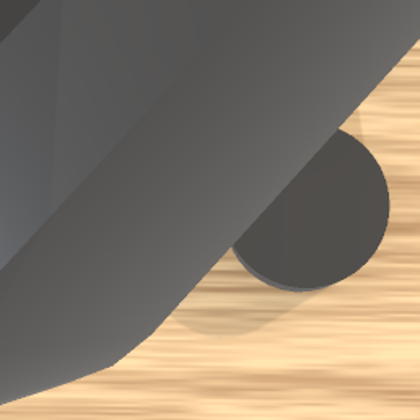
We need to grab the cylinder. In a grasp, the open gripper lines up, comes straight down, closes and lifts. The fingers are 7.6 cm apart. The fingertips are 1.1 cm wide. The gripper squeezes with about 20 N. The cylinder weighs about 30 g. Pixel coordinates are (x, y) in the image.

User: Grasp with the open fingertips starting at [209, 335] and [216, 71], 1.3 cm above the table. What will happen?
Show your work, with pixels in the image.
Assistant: Way in: clear.
The fingers overlap it by 0.7 cm from their tips.
They only catch its edge, so the first finger pushes it aside.
Answer: A finger catches its edge, and pushes it aside.
